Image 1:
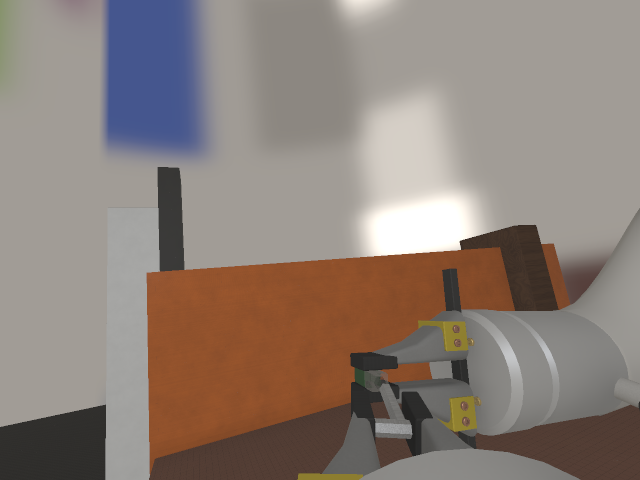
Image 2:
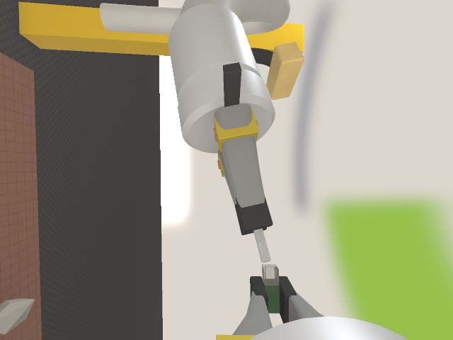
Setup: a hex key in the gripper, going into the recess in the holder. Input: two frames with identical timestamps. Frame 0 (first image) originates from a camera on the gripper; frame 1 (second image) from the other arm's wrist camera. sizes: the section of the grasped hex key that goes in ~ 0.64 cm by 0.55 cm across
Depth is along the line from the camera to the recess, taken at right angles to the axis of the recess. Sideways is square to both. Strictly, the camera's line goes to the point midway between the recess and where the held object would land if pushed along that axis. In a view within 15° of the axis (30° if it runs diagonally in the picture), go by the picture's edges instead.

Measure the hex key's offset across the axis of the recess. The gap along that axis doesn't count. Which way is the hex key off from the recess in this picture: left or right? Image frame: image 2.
left
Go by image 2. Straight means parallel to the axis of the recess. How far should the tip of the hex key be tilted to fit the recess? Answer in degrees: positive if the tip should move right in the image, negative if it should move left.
-15°
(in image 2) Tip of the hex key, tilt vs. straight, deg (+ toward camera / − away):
14°
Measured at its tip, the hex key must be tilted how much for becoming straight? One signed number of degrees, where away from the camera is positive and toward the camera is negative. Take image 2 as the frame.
+14°
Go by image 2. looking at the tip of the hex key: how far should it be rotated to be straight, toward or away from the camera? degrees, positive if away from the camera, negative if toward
+14°
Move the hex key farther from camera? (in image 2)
Yes
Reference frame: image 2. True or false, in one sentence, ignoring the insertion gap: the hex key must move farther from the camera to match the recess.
True, it must move farther from the camera.
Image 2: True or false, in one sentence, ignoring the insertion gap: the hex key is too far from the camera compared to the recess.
False, it is not too far from the camera.
